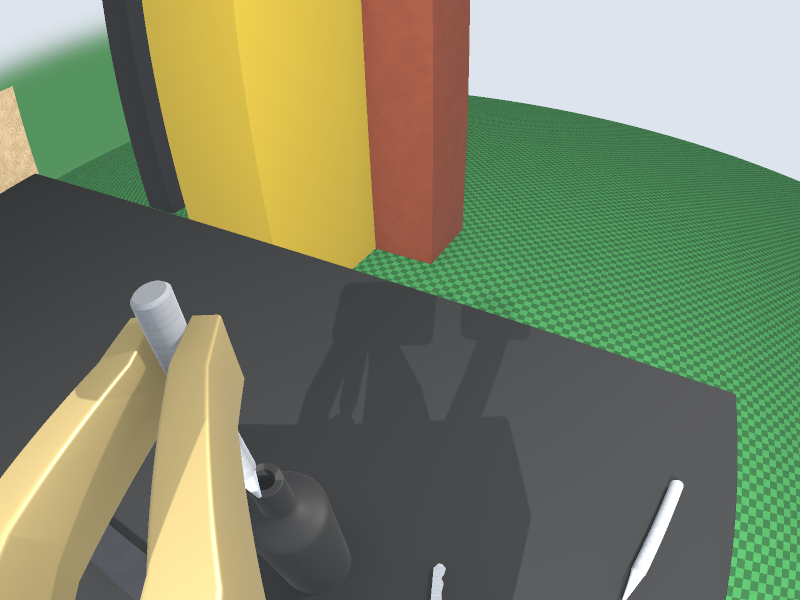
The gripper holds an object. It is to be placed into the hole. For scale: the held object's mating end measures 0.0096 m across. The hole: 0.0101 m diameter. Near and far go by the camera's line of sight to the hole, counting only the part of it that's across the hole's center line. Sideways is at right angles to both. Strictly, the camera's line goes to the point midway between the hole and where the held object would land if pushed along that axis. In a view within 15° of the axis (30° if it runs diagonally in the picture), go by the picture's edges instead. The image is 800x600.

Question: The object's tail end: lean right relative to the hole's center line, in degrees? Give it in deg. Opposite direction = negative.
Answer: 0

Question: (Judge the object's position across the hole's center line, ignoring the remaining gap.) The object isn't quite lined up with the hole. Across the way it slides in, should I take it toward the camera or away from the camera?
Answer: away

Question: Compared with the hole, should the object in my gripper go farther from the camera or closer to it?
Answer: It should go farther from the camera.

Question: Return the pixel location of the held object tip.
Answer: (259, 495)

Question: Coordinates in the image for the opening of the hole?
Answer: (263, 479)

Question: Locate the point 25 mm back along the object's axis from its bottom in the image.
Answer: (239, 465)

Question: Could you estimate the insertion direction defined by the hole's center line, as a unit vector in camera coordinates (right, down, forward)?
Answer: [0.03, 0.78, 0.63]

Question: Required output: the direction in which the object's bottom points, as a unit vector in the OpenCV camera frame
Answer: [0.03, 0.78, 0.63]

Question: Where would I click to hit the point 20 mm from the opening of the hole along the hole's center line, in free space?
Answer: (249, 455)

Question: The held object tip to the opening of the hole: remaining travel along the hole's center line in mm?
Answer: 3.5 mm

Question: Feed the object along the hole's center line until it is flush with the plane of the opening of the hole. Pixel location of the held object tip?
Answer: (261, 499)
